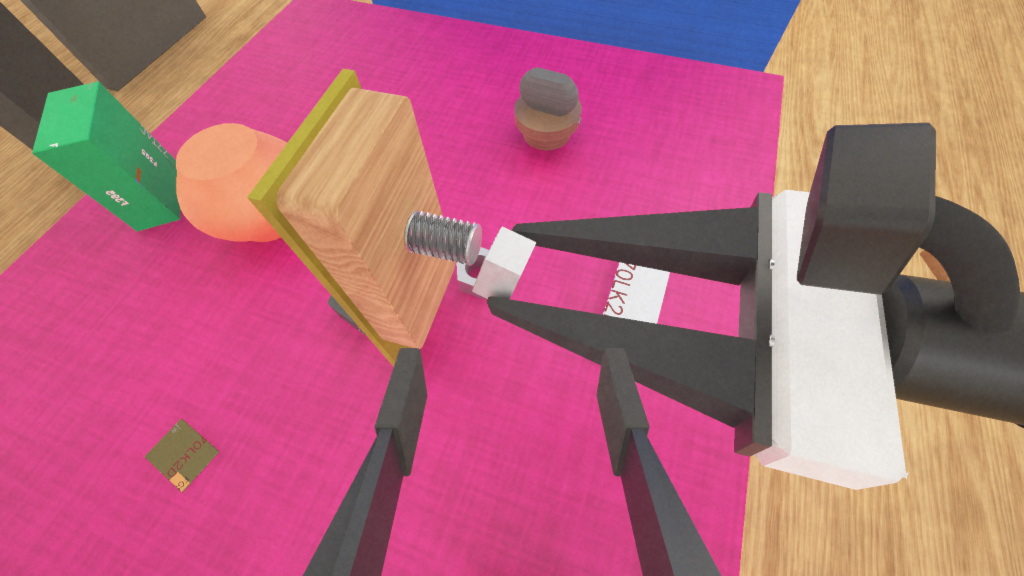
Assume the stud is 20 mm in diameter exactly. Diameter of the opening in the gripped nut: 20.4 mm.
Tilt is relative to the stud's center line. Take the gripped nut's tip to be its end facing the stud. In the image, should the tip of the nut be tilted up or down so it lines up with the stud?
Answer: down
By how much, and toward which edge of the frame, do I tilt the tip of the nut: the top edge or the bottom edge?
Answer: 12.4° toward the bottom edge
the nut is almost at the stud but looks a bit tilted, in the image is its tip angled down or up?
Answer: its tip is angled up.
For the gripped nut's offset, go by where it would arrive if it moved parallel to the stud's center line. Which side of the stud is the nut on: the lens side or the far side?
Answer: the far side
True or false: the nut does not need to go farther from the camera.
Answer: True
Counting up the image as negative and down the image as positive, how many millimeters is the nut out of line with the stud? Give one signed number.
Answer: +5.1 mm
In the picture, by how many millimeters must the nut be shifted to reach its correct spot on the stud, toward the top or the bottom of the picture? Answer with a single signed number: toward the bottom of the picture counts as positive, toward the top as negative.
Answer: -5.1 mm
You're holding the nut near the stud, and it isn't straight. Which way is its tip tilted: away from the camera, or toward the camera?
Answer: toward
